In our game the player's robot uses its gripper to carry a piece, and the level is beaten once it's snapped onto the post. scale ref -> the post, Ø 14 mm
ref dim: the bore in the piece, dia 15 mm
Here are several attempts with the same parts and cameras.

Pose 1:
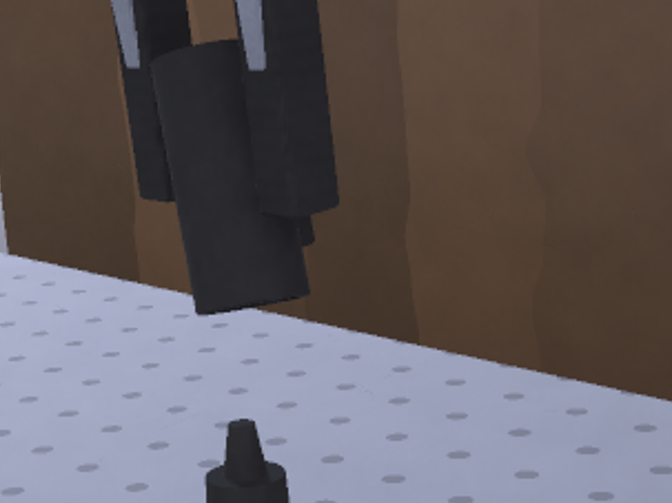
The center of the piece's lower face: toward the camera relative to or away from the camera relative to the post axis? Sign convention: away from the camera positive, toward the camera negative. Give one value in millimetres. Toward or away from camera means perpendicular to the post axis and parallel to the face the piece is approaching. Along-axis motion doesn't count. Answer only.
2.8
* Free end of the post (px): (241, 423)
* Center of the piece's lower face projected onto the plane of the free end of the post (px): (262, 416)

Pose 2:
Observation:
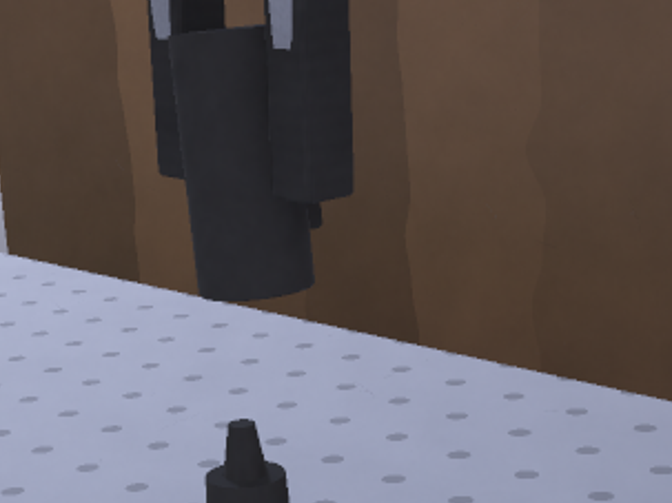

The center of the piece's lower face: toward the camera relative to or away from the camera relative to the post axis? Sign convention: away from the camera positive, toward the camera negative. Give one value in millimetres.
2.6
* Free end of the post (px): (241, 423)
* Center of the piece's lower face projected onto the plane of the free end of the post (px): (266, 416)

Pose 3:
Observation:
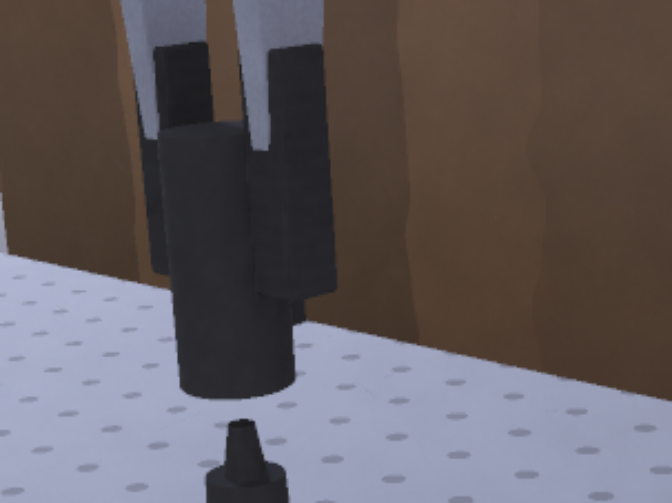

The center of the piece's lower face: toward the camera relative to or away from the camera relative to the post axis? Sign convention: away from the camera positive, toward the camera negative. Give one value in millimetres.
0.0
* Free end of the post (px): (241, 423)
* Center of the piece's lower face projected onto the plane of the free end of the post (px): (241, 423)

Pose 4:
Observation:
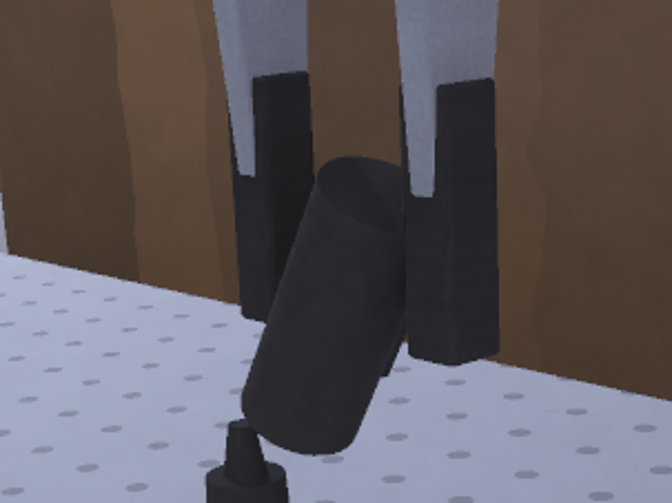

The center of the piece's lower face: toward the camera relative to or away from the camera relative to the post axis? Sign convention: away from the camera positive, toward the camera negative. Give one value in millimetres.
-12.9
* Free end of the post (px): (241, 423)
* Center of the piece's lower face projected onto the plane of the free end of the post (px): (300, 445)

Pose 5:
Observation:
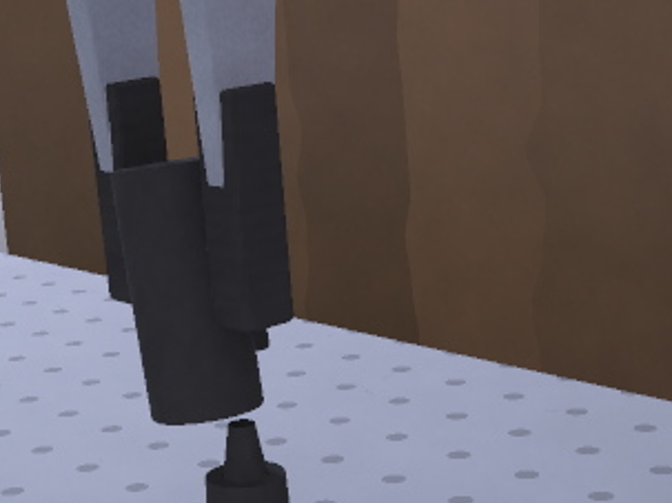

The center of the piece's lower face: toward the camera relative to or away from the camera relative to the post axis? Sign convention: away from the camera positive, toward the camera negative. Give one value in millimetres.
3.7
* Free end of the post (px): (241, 423)
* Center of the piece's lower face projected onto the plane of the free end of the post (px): (208, 418)

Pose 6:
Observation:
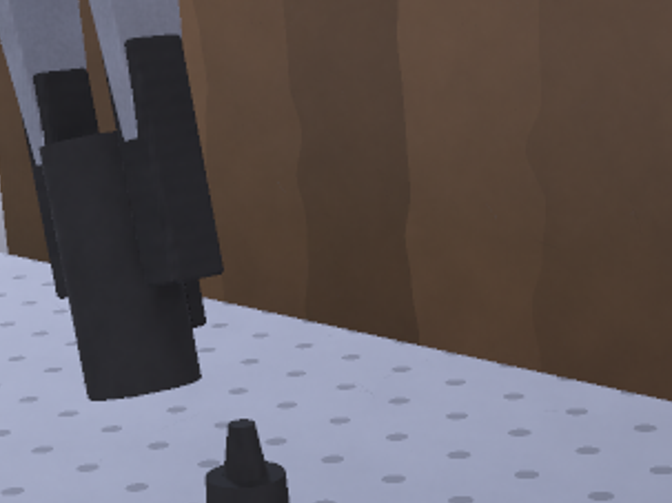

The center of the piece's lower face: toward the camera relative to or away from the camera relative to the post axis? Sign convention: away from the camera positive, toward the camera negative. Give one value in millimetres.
1.9
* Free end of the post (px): (241, 423)
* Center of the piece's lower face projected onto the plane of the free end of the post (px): (148, 428)

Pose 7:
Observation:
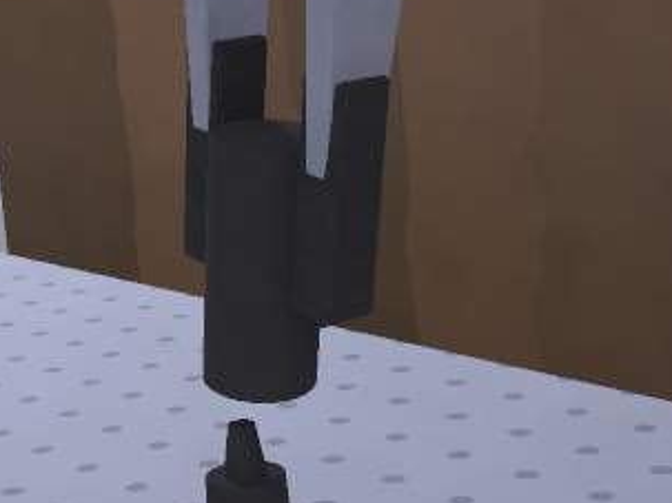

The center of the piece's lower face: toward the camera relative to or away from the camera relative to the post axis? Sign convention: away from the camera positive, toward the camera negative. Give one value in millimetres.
3.5
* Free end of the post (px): (241, 423)
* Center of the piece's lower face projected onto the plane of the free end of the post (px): (262, 414)

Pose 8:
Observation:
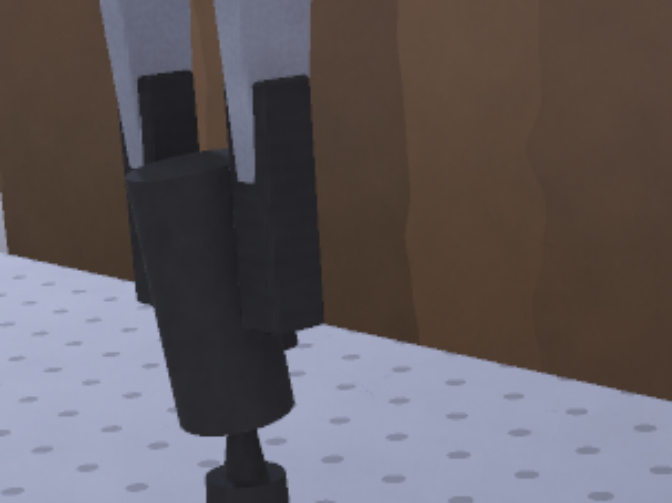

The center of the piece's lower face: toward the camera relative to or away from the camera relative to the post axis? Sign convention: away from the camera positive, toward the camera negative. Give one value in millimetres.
-3.4
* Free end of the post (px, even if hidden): (241, 423)
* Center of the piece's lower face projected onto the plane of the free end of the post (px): (238, 430)
